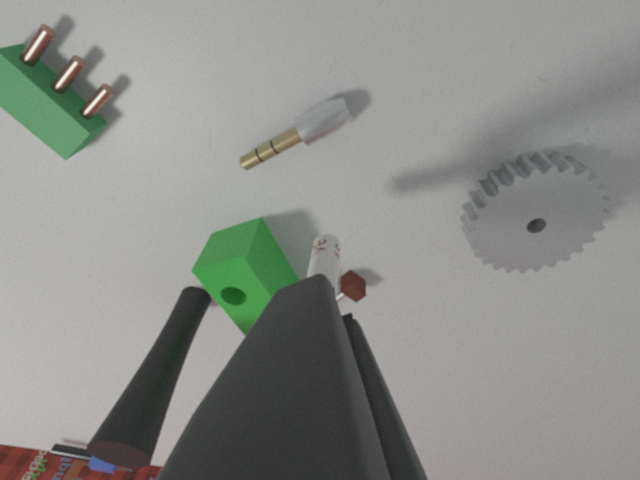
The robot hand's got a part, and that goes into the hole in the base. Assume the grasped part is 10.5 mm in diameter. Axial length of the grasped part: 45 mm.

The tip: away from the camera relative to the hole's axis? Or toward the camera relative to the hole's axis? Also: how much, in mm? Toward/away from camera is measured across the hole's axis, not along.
47 mm toward
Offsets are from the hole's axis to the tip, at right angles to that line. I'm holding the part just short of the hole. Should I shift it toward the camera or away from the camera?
I should shift it away from the camera.
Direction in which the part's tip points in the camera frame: [0.10, -0.55, 0.83]
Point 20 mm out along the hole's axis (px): [220, 331]
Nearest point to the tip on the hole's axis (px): [230, 304]
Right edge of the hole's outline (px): [246, 299]
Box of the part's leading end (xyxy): [314, 233, 340, 255]
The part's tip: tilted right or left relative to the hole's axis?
Right
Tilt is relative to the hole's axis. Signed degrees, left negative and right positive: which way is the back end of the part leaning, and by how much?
-2°
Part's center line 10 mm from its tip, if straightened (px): [325, 262]
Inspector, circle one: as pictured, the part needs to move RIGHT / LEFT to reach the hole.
Left
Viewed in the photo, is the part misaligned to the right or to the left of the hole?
Right
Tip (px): [327, 245]
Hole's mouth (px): [233, 296]
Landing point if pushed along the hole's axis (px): [328, 237]
